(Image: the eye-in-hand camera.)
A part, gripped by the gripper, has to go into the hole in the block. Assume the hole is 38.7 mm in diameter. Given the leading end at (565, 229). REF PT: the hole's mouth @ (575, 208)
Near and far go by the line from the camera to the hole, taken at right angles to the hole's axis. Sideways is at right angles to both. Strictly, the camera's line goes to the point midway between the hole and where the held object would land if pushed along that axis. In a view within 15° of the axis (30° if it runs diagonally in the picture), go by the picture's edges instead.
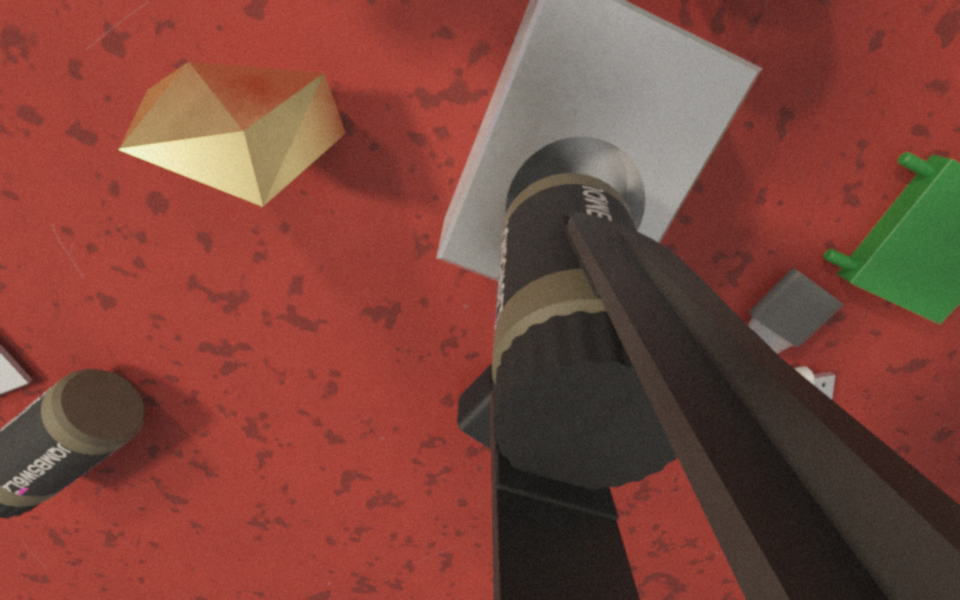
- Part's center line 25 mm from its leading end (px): (572, 282)
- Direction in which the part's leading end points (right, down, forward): [0.07, -0.60, 0.80]
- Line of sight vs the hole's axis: 19 deg
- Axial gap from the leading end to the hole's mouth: 6.1 mm
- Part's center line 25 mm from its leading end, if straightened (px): (582, 264)
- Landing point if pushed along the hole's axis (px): (562, 223)

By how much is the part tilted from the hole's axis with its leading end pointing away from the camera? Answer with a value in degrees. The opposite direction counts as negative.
-7

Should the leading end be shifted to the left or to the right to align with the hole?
Right

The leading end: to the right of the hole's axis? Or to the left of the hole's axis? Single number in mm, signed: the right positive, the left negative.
-4.8

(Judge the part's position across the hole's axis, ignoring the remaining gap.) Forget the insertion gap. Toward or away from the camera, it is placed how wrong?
Too far away from the camera

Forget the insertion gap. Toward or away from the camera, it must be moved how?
Toward the camera
